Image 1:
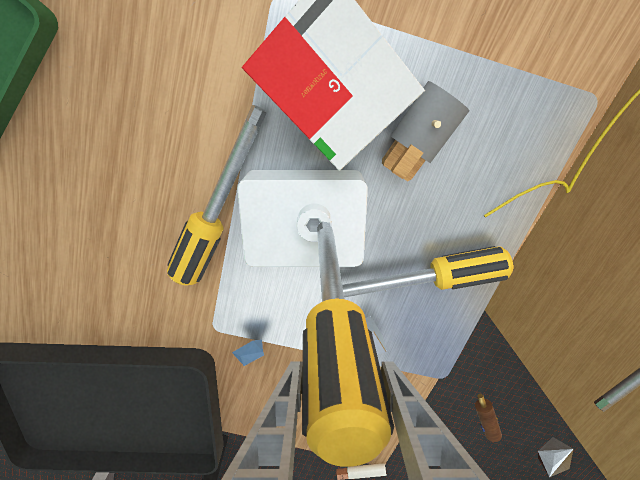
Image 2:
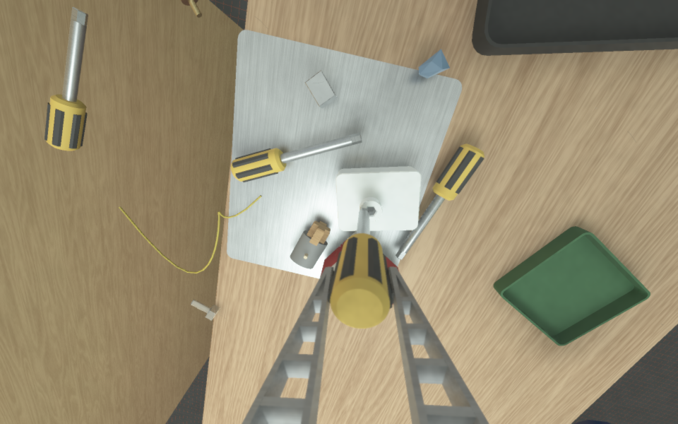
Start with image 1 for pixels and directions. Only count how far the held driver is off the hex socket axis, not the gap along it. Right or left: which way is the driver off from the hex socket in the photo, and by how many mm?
Right, 6.7 mm
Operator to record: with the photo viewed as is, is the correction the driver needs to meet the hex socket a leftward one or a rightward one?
Leftward
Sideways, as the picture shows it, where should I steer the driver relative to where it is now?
Further left
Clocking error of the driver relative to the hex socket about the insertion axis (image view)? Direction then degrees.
CW 11 deg
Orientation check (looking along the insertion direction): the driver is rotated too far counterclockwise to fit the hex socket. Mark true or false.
False
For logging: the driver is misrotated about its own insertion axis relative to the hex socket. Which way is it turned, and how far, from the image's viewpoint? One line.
clockwise 11 degrees
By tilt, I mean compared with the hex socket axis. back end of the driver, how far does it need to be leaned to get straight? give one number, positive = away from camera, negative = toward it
-4°
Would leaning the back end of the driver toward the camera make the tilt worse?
No
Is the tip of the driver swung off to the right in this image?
No.
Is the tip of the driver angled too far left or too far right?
Too far left
